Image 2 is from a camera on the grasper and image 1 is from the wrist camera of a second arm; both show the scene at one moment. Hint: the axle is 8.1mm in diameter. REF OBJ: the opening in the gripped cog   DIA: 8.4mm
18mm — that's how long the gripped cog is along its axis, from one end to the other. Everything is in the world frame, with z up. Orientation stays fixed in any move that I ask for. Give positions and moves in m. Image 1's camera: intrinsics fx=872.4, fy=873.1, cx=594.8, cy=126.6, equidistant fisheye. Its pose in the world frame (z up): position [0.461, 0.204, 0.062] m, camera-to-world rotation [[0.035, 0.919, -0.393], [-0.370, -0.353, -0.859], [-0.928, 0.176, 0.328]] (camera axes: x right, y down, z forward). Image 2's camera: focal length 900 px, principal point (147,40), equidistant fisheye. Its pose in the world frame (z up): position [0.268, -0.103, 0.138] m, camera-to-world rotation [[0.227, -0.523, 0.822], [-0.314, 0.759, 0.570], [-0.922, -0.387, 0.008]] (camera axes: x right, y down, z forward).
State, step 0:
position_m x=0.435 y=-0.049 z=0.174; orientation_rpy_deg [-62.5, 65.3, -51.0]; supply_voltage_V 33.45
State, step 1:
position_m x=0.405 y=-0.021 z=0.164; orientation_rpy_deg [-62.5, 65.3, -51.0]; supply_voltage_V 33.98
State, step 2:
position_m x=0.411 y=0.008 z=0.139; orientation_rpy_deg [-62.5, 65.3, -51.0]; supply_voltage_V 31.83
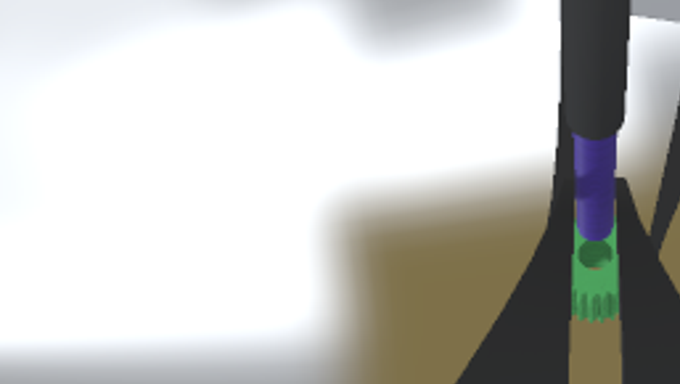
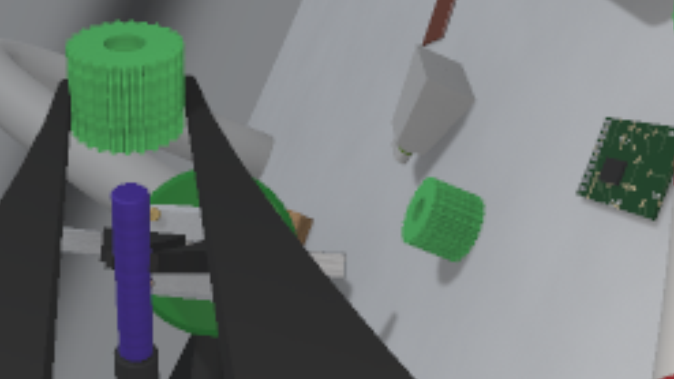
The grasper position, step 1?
x=0.405 y=-0.021 z=0.164
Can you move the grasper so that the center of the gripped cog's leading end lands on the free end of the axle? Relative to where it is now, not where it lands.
x=-0.002 y=0.014 z=-0.006
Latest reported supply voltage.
31.83 V
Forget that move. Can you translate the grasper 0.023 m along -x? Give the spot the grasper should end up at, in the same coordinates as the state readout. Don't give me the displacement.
x=0.388 y=0.008 z=0.139
